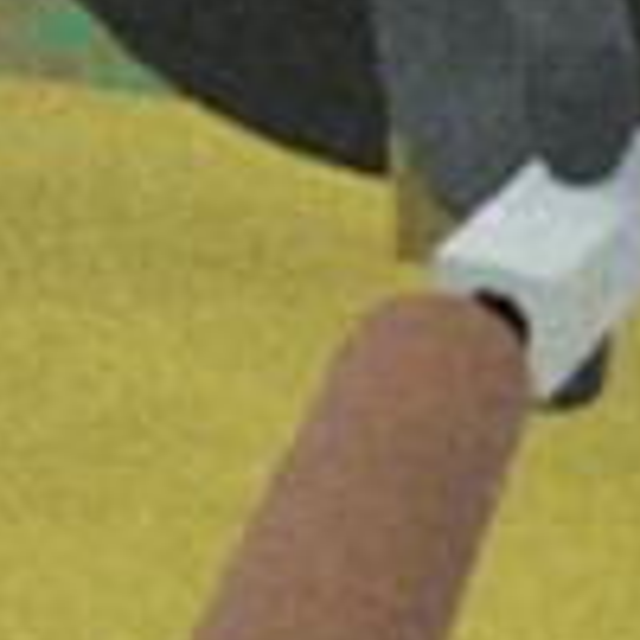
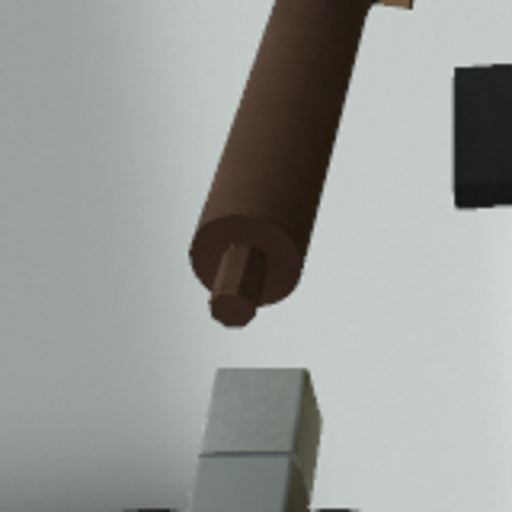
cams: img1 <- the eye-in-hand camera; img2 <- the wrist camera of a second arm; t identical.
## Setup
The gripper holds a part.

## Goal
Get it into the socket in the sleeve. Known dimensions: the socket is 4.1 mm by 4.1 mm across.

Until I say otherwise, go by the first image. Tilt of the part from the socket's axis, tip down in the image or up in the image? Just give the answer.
Up

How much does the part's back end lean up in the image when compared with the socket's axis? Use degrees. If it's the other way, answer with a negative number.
-1.7

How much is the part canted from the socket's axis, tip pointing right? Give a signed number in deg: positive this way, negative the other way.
-11.1

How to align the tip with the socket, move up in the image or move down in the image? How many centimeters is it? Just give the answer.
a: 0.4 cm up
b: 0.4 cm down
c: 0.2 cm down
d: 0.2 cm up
b

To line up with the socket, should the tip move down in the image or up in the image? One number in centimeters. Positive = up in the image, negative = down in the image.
-0.4

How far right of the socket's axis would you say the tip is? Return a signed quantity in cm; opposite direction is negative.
+0.3

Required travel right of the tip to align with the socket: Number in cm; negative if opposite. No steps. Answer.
-0.3
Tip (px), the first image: (459, 325)
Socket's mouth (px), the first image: (491, 327)
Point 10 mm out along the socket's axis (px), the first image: (420, 399)
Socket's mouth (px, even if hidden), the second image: (269, 397)
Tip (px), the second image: (231, 310)
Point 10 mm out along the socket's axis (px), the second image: (286, 300)
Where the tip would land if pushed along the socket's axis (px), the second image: (211, 414)
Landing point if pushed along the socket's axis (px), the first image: (534, 251)

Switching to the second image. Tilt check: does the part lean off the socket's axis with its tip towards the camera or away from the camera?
Towards
